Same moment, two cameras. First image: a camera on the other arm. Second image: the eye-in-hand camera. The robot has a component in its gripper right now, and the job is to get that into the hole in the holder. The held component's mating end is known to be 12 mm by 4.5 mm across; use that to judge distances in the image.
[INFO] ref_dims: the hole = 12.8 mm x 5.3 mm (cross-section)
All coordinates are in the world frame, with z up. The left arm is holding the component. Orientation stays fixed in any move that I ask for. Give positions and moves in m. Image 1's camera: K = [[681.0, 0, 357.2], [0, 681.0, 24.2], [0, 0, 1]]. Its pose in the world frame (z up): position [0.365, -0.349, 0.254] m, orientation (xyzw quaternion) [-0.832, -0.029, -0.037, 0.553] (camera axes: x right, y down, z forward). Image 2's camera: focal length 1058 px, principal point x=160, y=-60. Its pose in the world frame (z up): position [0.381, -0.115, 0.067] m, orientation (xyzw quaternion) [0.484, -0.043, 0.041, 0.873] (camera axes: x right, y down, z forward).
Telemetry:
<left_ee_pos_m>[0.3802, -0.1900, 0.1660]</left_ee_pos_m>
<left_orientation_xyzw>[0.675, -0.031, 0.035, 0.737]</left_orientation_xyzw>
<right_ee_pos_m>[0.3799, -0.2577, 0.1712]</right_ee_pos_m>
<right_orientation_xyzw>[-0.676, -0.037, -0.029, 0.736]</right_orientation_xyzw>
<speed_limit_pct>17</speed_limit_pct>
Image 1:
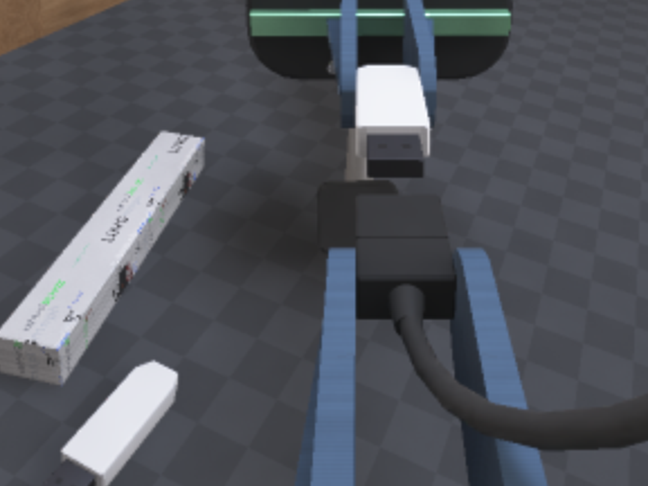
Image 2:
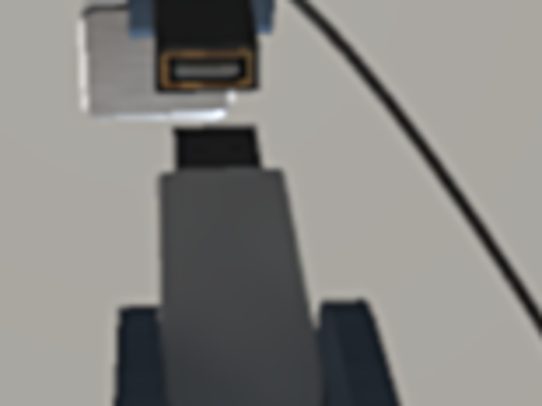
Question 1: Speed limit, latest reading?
17%

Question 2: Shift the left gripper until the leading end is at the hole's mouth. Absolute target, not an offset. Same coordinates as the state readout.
[0.3802, -0.2029, 0.1642]
